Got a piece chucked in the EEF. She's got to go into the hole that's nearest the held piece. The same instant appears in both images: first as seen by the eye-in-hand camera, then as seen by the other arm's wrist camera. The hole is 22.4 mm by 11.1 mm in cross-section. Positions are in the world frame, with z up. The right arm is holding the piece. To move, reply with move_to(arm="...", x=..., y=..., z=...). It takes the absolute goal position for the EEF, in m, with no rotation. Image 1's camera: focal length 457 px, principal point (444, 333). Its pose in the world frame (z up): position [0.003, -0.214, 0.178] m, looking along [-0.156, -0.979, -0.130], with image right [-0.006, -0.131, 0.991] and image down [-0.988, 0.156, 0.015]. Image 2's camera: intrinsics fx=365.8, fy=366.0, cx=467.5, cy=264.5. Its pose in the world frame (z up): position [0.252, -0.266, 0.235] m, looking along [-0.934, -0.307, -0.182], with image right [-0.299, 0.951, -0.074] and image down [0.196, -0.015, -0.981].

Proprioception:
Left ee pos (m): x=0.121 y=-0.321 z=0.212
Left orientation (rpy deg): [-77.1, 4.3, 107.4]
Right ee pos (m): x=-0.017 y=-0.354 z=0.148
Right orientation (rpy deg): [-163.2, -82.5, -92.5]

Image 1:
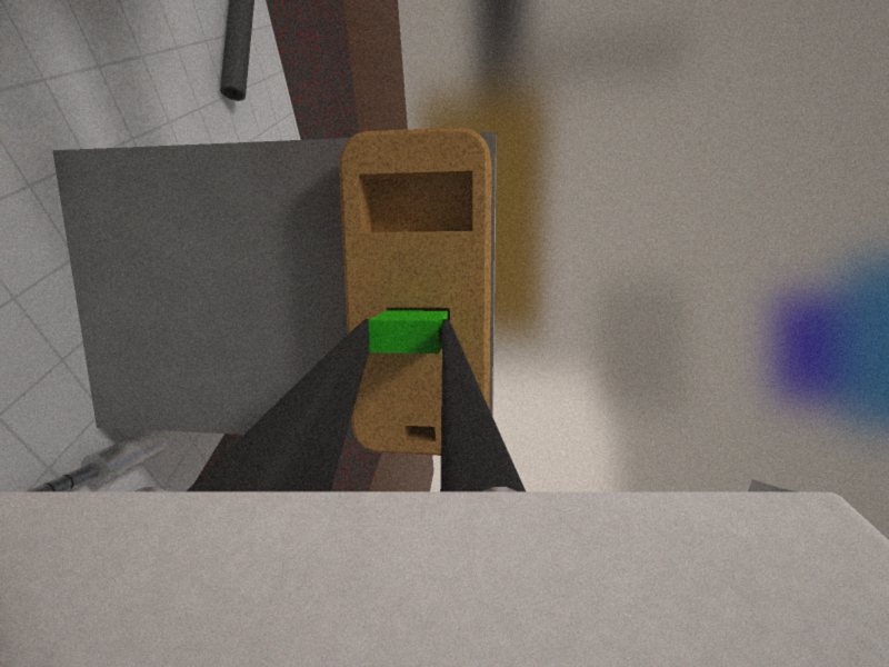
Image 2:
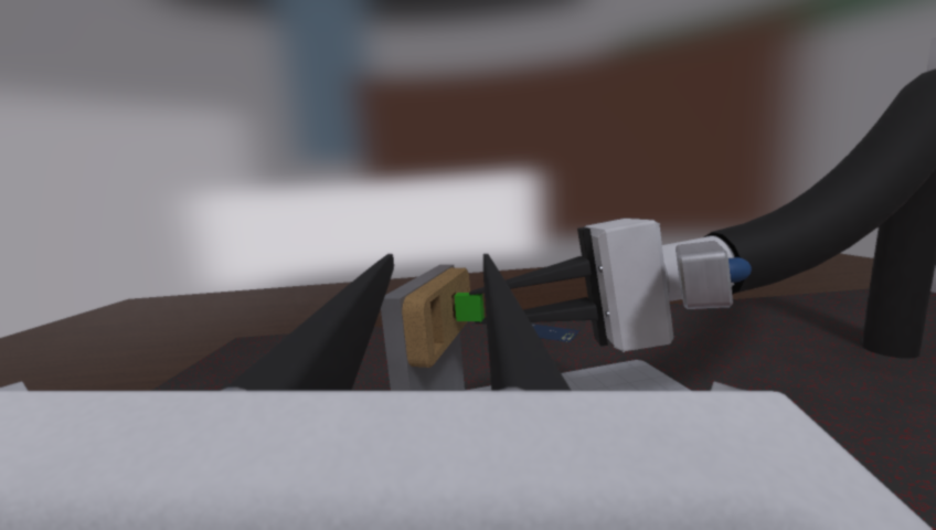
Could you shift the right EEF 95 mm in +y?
move_to(arm="right", x=-0.017, y=-0.259, z=0.148)

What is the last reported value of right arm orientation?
[-163.2, -82.5, -92.5]

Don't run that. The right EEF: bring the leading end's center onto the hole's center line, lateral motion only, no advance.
move_to(arm="right", x=-0.017, y=-0.354, z=0.148)
